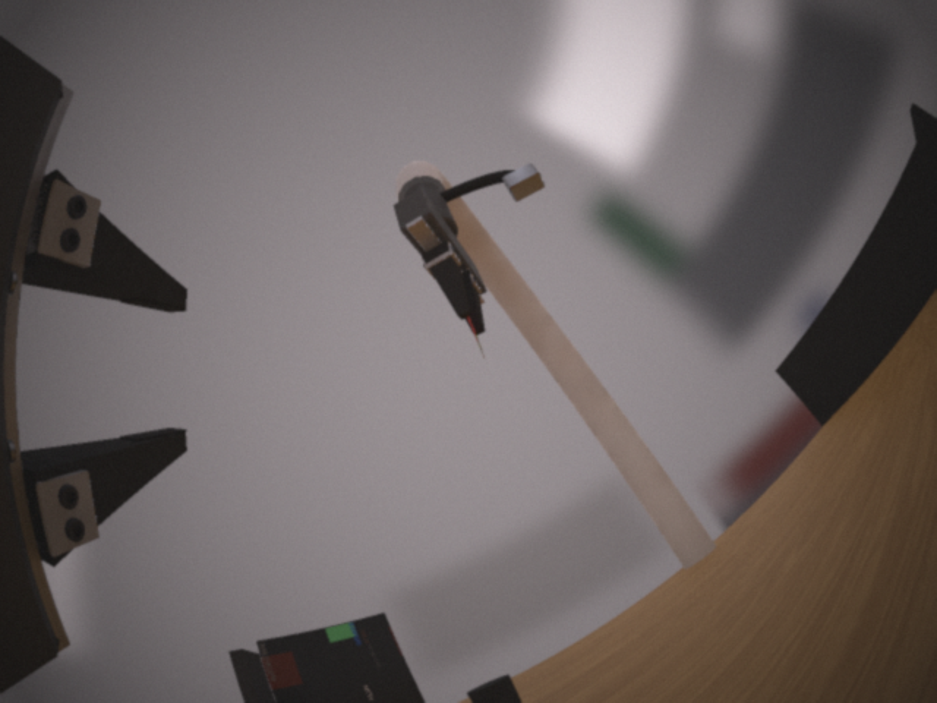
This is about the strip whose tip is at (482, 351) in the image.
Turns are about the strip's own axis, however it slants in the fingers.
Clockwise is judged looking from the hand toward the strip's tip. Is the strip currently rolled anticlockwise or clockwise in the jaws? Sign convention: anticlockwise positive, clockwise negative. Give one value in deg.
14
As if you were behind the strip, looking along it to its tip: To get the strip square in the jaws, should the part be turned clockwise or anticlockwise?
clockwise
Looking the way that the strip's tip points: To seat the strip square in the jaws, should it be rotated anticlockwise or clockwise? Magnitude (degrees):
clockwise, 14°
